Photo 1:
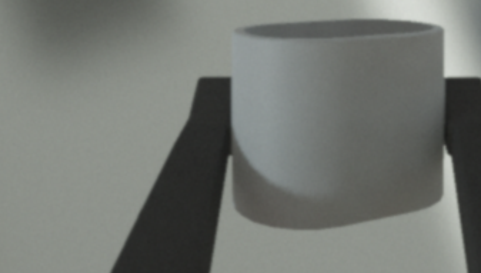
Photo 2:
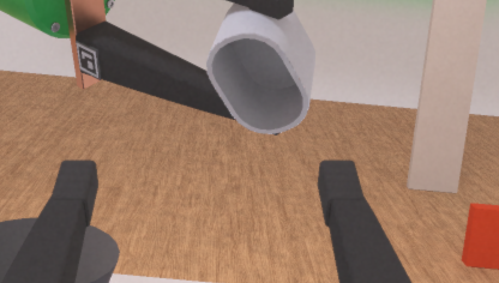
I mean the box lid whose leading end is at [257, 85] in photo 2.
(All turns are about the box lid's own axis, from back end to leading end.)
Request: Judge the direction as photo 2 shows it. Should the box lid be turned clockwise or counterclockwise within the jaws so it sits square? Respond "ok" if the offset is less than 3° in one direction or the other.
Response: clockwise
